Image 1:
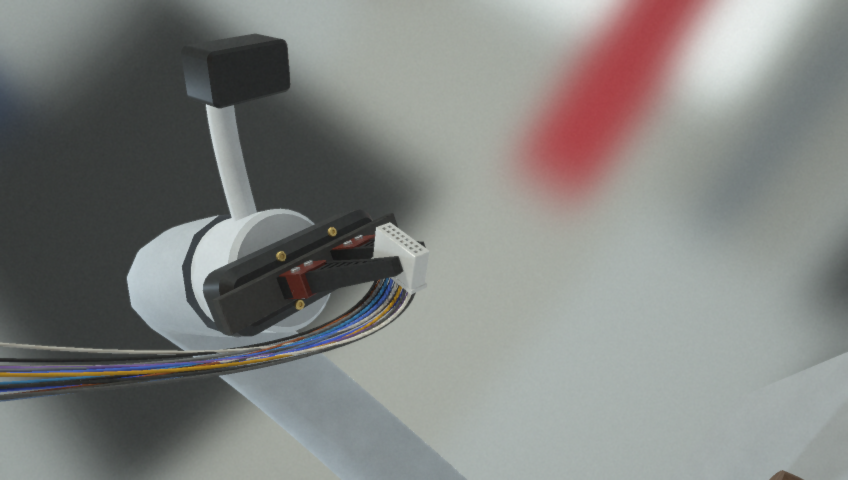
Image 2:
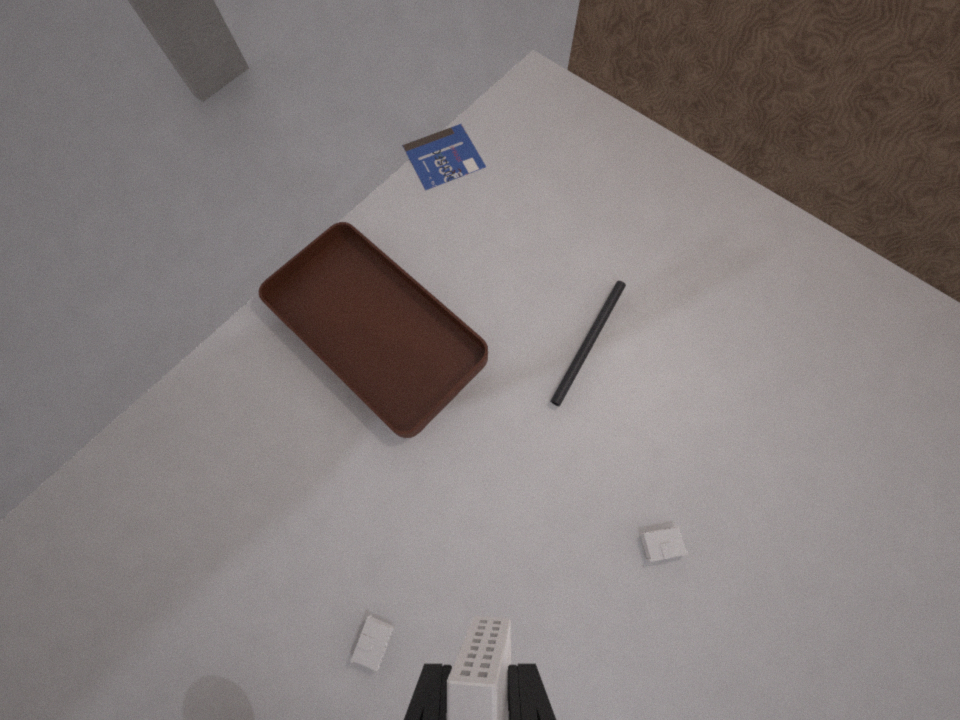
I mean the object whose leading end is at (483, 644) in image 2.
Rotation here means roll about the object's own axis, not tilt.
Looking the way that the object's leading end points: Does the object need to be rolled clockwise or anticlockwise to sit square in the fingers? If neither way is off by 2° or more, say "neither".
clockwise
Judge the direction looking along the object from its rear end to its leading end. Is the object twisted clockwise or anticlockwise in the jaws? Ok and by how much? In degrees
9° anticlockwise
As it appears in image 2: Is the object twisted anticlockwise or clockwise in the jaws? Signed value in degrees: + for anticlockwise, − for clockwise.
-9
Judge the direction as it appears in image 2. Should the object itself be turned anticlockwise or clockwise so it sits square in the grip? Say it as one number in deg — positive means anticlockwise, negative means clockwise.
+9
